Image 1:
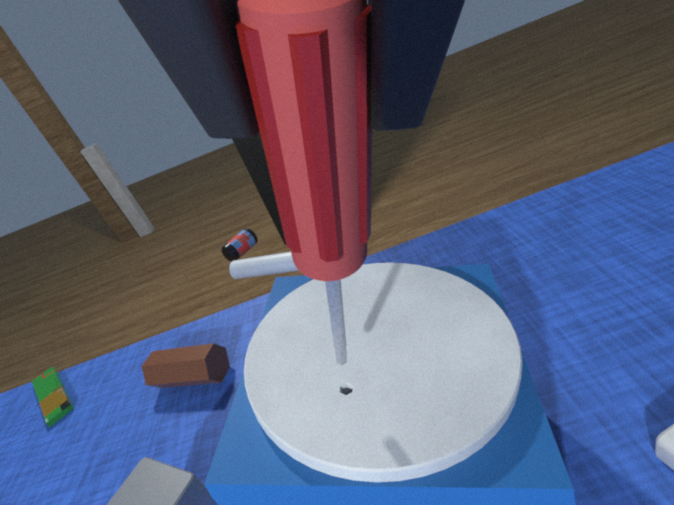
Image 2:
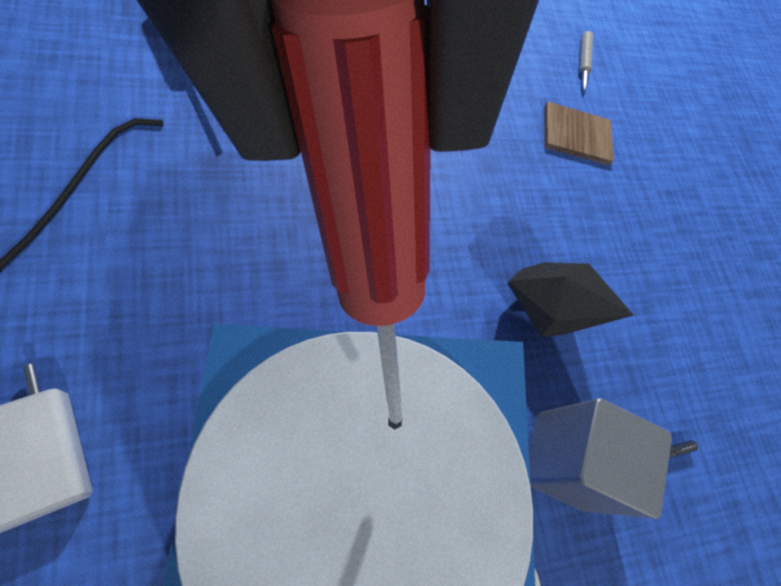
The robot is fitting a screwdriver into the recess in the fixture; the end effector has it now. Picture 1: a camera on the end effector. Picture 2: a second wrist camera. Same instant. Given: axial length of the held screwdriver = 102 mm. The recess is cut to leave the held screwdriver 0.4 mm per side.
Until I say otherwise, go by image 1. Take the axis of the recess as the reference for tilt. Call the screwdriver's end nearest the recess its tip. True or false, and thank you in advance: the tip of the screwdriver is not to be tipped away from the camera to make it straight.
True

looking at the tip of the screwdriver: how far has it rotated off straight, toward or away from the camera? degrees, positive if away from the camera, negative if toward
+18°

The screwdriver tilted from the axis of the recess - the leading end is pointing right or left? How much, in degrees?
left, 2°

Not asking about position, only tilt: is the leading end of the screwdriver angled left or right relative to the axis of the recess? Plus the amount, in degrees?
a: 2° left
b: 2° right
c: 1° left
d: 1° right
a
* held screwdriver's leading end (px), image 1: (341, 360)
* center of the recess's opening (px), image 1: (346, 388)
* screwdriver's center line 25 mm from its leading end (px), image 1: (337, 317)
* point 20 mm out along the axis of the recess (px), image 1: (337, 343)
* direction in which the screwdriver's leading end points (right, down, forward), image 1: [0.06, 0.63, 0.77]
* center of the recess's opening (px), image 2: (394, 421)
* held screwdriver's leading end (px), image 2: (395, 417)
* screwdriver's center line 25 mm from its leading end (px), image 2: (390, 367)
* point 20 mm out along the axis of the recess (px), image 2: (398, 411)
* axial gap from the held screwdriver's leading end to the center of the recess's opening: 12.4 mm
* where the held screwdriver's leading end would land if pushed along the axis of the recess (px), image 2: (394, 423)
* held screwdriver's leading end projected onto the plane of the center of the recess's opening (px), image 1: (347, 387)
